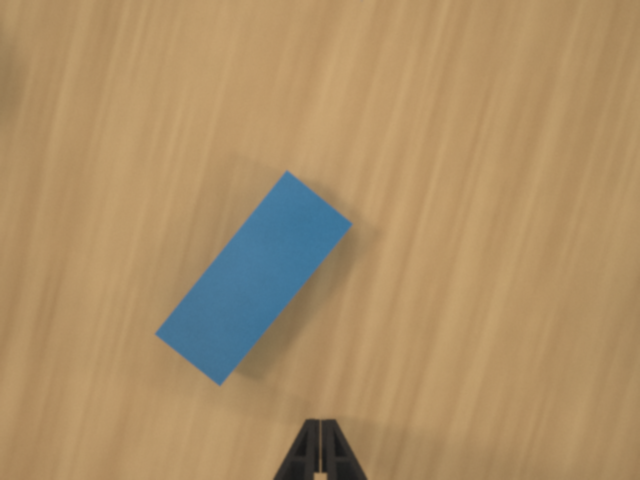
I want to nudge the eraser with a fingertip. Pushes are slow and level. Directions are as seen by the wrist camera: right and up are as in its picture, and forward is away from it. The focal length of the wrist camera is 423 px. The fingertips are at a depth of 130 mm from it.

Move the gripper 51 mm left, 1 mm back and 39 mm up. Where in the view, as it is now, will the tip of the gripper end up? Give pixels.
(152, 305)

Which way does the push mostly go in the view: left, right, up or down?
left

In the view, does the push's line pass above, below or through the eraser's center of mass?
Below it

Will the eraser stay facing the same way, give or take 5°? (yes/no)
no

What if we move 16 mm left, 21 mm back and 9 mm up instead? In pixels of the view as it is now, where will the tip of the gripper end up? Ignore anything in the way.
(258, 434)
